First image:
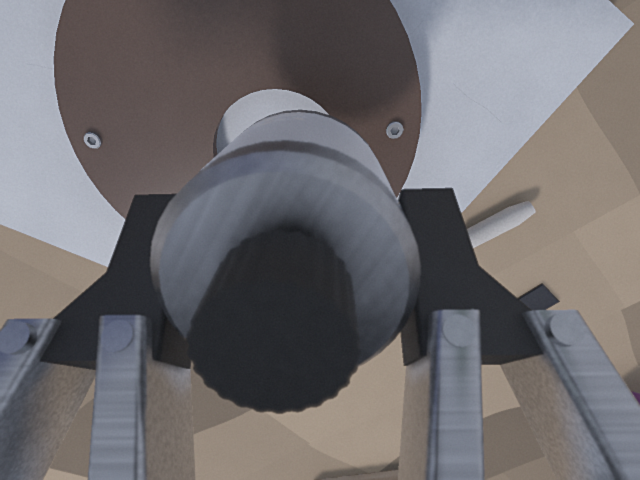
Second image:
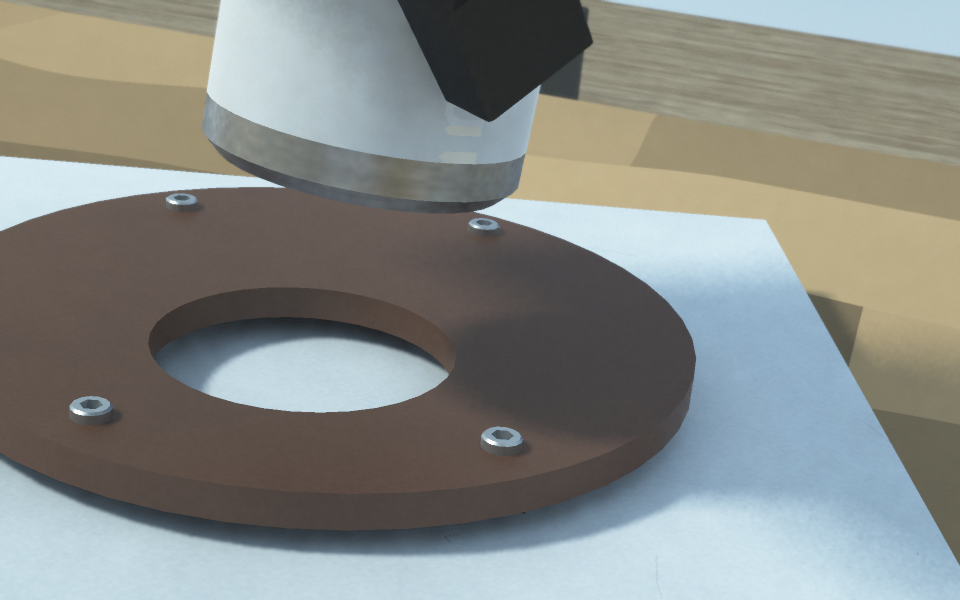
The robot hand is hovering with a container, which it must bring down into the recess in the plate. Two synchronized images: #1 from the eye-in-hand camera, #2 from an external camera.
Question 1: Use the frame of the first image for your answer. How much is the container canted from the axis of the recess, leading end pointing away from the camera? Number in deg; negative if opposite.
7
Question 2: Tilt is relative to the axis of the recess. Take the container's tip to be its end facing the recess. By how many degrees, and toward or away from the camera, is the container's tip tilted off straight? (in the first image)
7 degrees, away from the camera.
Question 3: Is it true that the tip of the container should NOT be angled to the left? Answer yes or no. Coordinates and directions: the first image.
no
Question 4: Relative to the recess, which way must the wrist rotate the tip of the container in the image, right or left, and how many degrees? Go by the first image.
Left, 2 degrees
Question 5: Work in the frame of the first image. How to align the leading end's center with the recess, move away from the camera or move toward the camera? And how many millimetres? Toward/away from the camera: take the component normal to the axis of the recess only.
Away, 3.3 mm
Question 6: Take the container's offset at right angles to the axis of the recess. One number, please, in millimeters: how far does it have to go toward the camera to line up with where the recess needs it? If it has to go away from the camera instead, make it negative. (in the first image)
-3.3 mm
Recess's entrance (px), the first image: [278, 157]
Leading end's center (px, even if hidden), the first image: [302, 192]
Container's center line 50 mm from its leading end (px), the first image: [278, 323]
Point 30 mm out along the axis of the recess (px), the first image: [266, 204]
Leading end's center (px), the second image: [359, 168]
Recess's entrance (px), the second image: [303, 344]
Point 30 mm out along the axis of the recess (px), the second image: [317, 122]
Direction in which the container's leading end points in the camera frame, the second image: [-0.20, 0.94, 0.29]
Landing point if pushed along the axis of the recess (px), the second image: [344, 368]
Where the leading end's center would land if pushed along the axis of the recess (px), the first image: [305, 152]
